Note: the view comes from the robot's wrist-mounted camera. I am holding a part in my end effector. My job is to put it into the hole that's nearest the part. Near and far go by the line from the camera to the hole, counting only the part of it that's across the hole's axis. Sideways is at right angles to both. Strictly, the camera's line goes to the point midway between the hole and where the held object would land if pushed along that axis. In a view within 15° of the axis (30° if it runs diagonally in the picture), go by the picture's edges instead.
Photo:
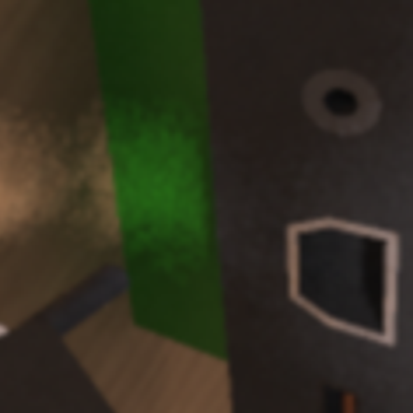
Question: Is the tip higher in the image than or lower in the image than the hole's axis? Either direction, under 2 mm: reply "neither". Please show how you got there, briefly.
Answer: Tip at (117, 275), hole at (340, 102)
Gap along the axis ≈ 42.0 mm
Pushed straight in, it lands at (343, 111)
Its miss has a component of 9.5 px toward the bottom of the picture
Scale that way ≈ 8.16 px/mm
Offset = 9.5 / 8.16 = 1.2 mm
Answer: neither
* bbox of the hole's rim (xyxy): [323, 87, 358, 117]
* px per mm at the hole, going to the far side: 7.2
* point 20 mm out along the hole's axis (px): (237, 176)
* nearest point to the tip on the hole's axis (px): (114, 265)
